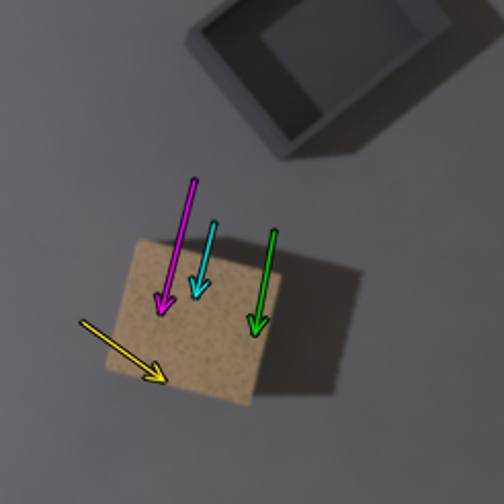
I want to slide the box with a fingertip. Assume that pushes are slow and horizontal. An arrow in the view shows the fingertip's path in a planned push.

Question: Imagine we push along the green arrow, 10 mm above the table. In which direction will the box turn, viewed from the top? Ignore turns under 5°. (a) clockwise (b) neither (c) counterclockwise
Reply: a

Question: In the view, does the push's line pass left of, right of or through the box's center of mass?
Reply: Right of it

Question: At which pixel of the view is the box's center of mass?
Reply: [190, 320]

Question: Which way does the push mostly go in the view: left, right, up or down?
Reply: down

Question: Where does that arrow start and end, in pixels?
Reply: From [274, 231] to [255, 333]
